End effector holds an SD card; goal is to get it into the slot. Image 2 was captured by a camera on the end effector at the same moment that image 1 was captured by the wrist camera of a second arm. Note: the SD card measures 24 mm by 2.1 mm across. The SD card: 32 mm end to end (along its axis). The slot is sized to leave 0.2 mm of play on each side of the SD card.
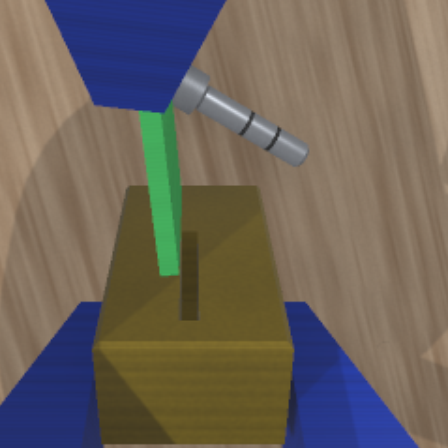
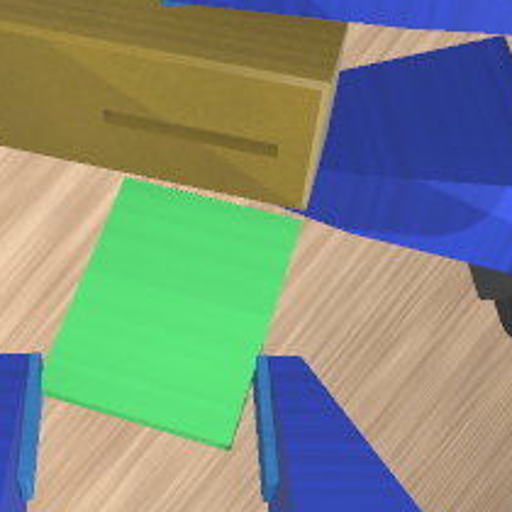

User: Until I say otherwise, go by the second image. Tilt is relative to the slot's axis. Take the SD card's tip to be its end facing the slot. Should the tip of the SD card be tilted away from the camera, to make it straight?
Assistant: Yes
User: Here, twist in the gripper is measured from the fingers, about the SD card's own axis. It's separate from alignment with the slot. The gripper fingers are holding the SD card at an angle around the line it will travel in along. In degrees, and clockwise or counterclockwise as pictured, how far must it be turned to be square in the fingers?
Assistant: 4 degrees, clockwise
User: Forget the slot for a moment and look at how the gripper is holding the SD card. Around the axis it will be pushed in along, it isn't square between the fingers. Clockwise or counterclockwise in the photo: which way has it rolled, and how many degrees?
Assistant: counterclockwise, 4 degrees
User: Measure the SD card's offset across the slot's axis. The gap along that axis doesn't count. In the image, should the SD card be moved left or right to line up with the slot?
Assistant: Left
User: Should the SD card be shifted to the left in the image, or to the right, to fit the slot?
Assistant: It should be shifted to the left.
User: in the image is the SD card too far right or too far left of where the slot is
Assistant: too far right
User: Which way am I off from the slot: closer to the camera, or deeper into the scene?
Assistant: Deeper into the scene.
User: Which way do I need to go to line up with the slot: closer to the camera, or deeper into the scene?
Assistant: Closer to the camera.
